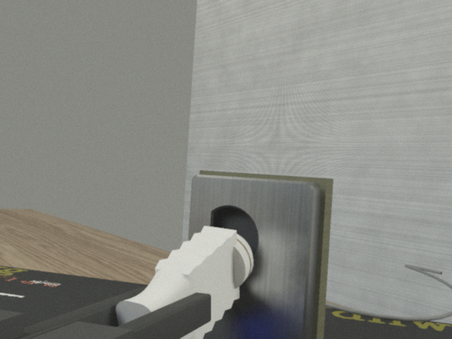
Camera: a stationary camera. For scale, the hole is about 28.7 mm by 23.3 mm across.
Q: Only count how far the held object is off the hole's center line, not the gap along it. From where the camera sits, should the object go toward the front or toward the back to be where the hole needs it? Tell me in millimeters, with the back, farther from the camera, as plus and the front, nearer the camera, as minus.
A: +1.3 mm
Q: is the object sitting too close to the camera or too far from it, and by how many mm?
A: too close to the camera, 1.3 mm
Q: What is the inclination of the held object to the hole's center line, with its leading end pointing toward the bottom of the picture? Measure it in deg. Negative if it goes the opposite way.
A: -17
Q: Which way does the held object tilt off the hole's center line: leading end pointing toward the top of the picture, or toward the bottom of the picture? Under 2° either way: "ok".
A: Up
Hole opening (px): (228, 238)
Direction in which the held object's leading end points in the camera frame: [0.43, -0.27, 0.86]
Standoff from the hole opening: 3.4 mm
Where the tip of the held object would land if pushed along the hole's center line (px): (233, 253)
